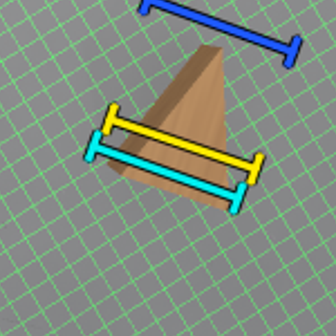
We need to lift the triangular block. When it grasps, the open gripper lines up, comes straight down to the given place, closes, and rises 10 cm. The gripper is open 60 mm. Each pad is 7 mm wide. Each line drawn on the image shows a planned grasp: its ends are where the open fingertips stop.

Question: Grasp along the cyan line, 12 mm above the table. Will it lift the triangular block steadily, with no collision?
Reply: Yes
